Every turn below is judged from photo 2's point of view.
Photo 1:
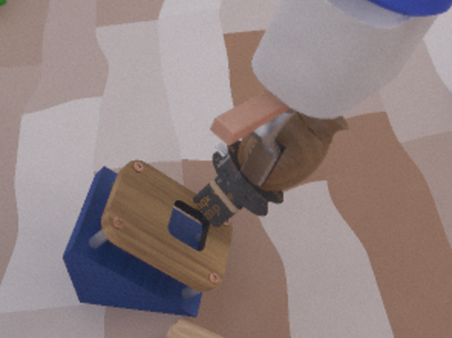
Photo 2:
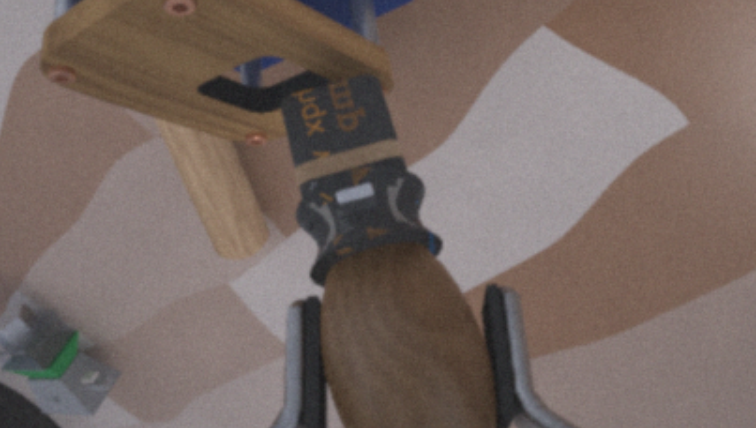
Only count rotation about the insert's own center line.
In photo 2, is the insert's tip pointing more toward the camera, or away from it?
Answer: away
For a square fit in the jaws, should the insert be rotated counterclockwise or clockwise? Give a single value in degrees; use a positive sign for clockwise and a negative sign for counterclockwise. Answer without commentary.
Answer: 2.2
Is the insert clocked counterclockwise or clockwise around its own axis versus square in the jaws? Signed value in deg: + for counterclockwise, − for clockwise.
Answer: 2.2
